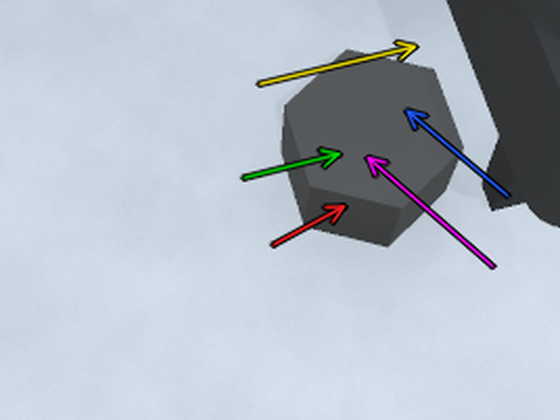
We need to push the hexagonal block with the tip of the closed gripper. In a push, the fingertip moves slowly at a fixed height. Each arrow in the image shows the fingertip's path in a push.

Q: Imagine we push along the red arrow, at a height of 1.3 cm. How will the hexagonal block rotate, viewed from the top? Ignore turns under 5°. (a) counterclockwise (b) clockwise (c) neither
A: a
